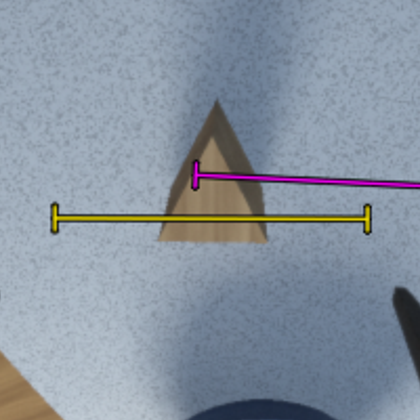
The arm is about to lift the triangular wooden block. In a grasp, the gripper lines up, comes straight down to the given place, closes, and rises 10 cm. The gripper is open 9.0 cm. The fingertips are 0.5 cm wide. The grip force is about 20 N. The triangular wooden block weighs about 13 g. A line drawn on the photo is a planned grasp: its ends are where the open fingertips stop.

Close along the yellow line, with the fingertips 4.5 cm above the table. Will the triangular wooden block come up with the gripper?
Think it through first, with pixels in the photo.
Open fingertips: (54, 218) and (367, 219)
Way in: clear.
Between the pads: nothing. They close 0.6 cm short of it.
Answer: No
